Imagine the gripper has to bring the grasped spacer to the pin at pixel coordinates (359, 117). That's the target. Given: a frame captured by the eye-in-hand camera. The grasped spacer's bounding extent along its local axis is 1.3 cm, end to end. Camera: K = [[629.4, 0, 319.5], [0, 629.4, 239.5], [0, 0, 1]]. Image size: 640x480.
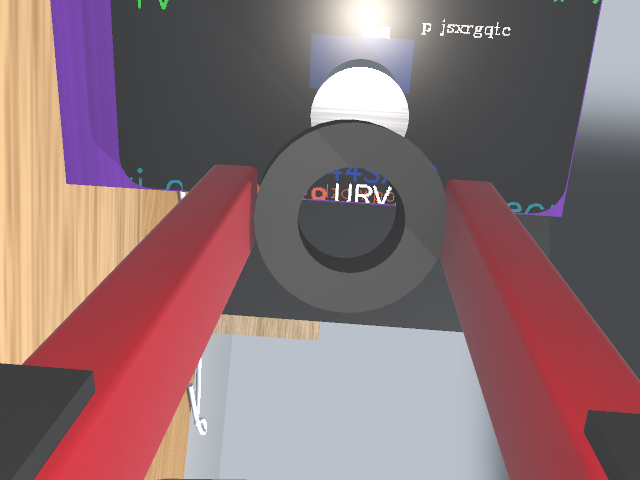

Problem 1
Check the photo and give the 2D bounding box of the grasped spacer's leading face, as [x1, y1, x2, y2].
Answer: [257, 119, 434, 294]
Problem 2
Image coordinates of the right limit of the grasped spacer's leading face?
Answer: [434, 209]
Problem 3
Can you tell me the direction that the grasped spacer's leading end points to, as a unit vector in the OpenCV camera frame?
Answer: [-0.05, -0.24, 0.97]
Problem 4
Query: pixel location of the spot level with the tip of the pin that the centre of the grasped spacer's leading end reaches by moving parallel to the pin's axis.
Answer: [347, 203]
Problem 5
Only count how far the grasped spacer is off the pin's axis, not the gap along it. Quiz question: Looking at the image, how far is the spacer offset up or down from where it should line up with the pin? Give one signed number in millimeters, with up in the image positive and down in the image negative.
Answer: -22.0 mm
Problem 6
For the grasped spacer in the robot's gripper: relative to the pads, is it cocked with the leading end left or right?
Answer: Left
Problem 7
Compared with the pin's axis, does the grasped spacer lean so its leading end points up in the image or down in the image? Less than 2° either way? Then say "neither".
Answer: Down
